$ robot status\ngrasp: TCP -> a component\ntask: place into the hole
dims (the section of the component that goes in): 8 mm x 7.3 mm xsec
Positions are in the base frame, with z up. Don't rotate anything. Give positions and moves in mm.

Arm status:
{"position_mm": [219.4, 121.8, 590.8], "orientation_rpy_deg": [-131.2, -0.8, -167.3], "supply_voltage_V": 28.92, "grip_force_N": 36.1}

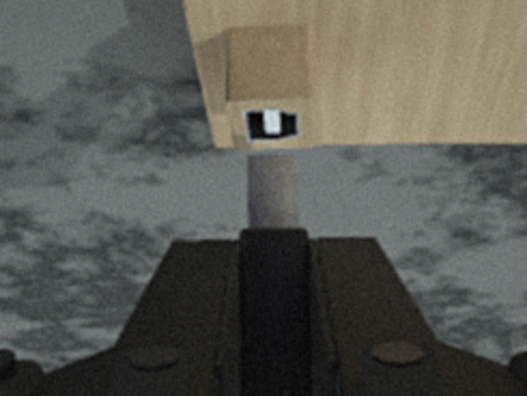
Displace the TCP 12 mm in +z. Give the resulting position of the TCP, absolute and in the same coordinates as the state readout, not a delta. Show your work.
Now at [219.4, 121.8, 590.8]
Move by [0.0, 0.0, 12.0]
x: 219.4 + 0.0 = 219.4
y: 121.8 + 0.0 = 121.8
z: 590.8 + 12.0 = 602.8
=> [219.4, 121.8, 602.8]
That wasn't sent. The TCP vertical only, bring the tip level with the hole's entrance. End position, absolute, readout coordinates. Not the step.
[219.4, 121.8, 583.9]
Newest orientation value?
[-131.2, -0.8, -167.3]
